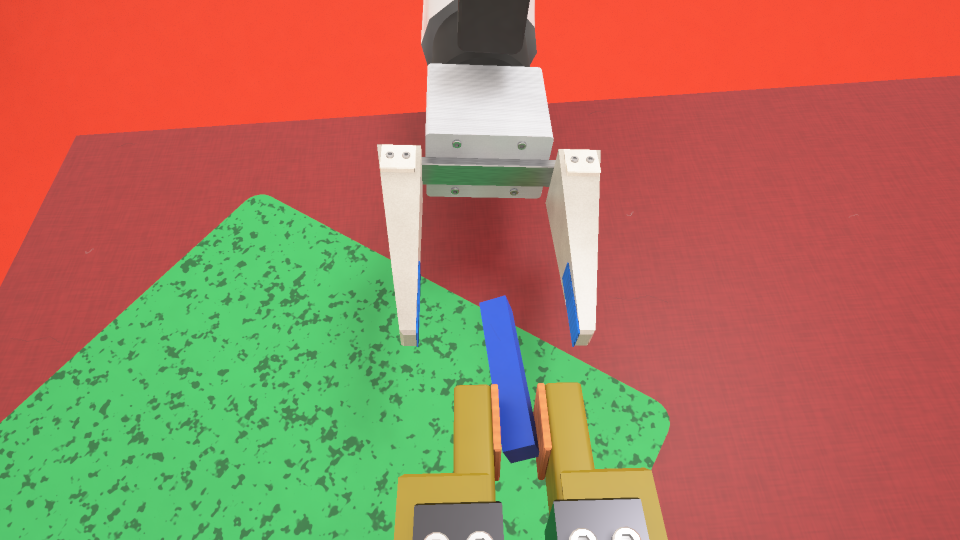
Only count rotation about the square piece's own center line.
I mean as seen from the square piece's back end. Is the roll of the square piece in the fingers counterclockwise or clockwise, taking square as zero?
Counterclockwise

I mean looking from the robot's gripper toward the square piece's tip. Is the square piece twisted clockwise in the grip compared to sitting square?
No

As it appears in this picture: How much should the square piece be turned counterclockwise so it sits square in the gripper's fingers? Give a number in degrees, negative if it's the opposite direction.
-17
